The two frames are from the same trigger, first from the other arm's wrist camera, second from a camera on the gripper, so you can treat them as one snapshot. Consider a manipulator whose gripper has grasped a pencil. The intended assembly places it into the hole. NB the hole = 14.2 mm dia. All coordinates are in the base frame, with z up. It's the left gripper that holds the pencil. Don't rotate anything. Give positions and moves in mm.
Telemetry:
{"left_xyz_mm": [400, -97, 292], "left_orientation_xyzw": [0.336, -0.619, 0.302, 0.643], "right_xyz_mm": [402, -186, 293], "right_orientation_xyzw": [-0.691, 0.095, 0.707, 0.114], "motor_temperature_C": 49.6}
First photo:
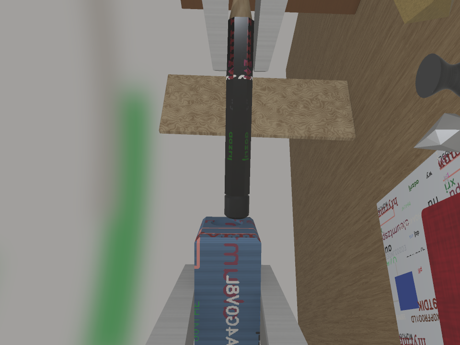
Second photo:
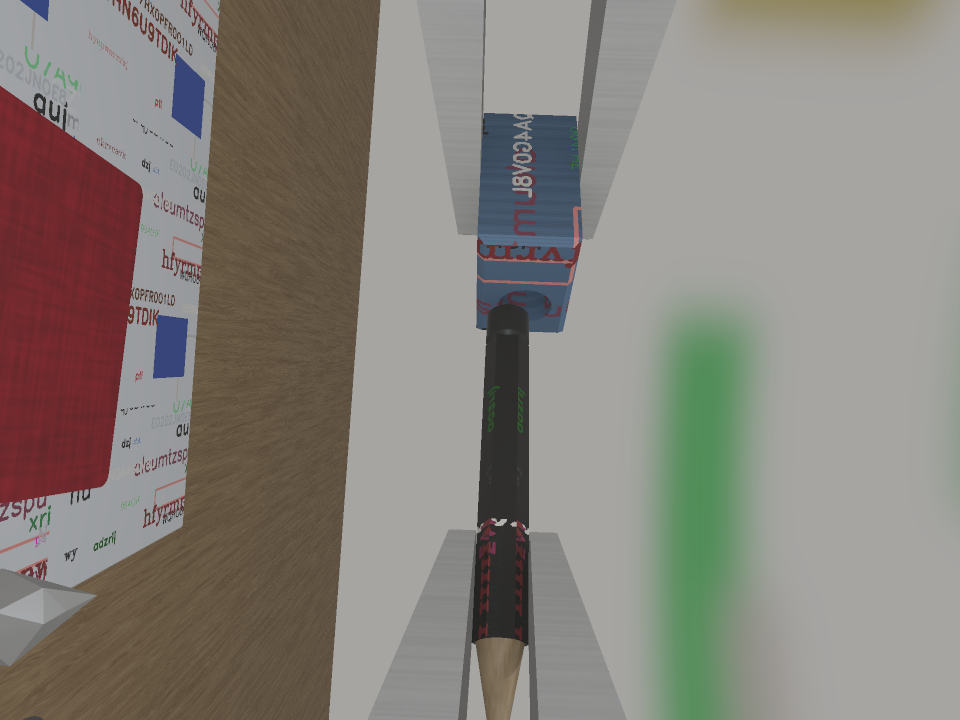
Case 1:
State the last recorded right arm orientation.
[-0.691, 0.095, 0.707, 0.114]
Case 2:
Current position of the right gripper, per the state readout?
[402, -186, 293]
